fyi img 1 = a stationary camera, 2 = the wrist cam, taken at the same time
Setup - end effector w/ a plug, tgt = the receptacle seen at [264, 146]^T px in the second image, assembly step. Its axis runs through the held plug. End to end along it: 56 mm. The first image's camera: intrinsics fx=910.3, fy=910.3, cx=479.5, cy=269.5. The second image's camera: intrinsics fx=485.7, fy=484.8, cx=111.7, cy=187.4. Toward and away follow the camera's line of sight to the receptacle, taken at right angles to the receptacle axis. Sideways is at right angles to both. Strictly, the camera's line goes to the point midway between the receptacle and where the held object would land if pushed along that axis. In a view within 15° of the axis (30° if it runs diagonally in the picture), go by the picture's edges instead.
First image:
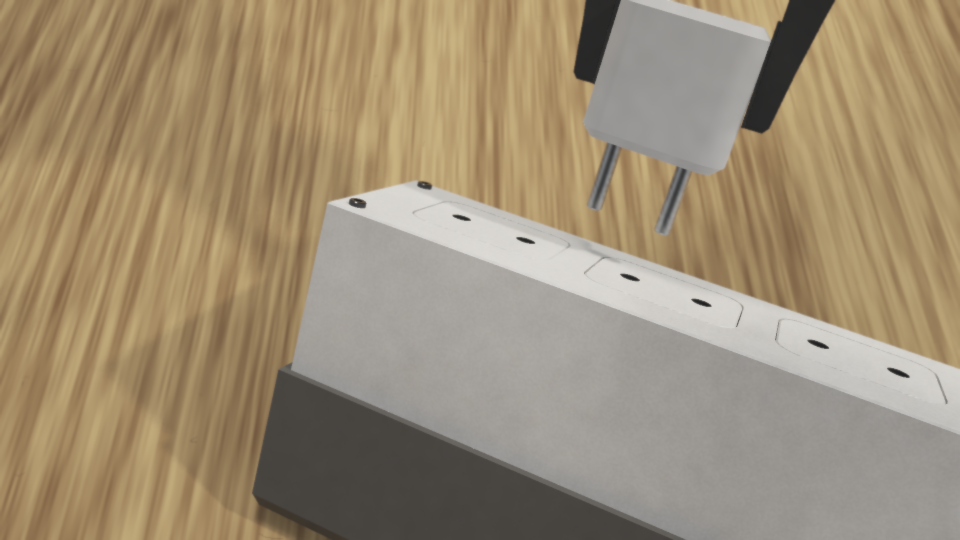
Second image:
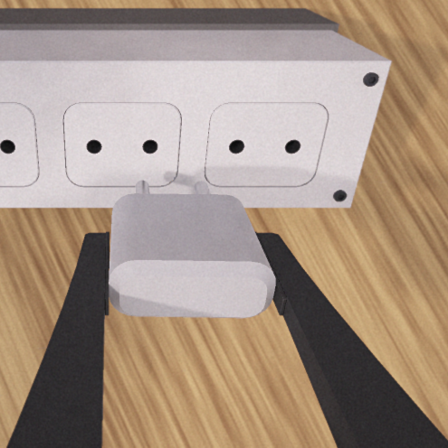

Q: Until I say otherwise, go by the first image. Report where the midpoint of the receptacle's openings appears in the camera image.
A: [493, 229]
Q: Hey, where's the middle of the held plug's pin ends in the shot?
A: [627, 220]
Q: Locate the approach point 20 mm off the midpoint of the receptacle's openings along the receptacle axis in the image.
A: [513, 157]
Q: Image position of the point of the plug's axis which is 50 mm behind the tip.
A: [691, 32]
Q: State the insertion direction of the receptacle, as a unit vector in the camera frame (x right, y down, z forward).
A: [-0.25, 0.92, 0.29]
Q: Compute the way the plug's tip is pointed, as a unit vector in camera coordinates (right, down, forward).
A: [-0.26, 0.91, 0.33]
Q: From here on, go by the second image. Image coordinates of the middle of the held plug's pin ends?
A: [171, 185]
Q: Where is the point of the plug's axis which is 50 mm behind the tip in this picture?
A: [189, 281]
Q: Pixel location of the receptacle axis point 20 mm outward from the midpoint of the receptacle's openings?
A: [282, 174]
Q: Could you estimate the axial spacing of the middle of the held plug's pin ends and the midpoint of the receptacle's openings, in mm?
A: 12.2 mm
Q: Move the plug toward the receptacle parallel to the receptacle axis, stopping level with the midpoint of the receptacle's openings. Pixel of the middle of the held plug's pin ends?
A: [167, 168]
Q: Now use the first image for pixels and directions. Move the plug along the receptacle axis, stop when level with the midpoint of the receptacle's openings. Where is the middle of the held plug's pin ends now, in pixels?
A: [613, 263]
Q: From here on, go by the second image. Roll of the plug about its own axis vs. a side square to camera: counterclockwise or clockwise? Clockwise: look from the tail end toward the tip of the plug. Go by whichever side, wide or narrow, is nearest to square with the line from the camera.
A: Clockwise
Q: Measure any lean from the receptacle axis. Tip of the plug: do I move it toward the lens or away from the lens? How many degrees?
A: Toward the lens, 3°
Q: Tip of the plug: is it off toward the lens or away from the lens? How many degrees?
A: Away from the lens, 3°
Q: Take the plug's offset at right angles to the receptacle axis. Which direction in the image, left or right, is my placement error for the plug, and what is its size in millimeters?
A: Left, 32.8 mm
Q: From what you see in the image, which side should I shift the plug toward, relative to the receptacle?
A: The right
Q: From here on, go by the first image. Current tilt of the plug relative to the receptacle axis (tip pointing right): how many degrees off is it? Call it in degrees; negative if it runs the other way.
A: -1
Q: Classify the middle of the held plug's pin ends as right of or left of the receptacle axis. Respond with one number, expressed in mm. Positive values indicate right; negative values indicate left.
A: 33.5
